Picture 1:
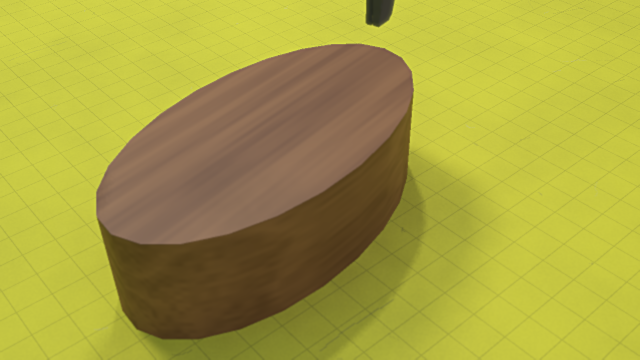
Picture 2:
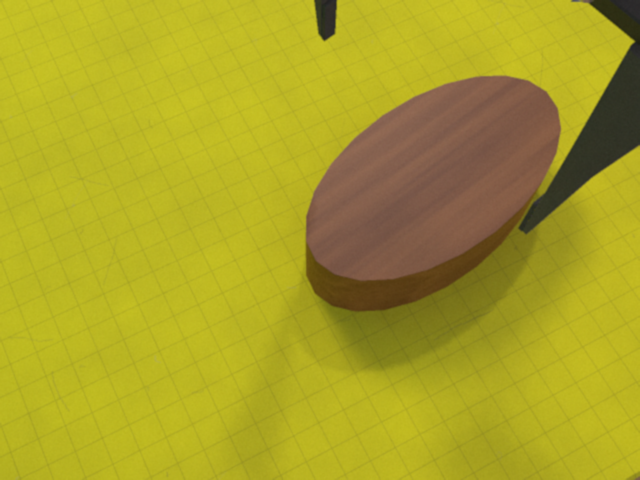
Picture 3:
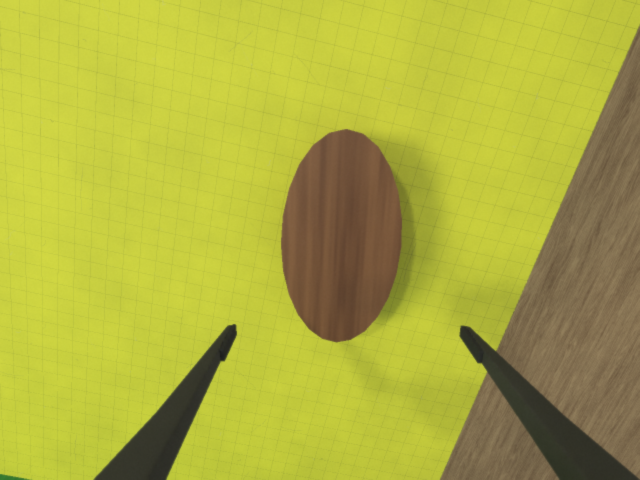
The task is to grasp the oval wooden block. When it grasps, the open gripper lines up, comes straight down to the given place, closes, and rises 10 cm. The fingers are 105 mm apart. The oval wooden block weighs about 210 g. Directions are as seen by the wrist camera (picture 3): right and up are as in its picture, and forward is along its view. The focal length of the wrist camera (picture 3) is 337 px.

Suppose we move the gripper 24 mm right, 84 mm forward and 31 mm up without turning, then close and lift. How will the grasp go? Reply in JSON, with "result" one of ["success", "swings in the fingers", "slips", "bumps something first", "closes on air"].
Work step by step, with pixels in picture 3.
Open fingertips: [297, 255] and [443, 255]
Their height above the table: 15 mm
Way in: a finger hits the oval wooden block at [293, 265].
Answer: {"result": "bumps something first"}

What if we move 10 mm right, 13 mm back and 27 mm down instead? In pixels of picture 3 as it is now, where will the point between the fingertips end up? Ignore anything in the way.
[372, 400]

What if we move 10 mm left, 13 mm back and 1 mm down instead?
[327, 340]

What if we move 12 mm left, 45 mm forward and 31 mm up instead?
[321, 258]

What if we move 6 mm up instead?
[348, 317]

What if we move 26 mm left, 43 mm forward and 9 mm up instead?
[298, 296]

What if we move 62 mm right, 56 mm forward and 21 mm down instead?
[437, 339]

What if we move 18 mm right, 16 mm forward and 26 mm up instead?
[380, 272]

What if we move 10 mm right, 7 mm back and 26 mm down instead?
[371, 391]
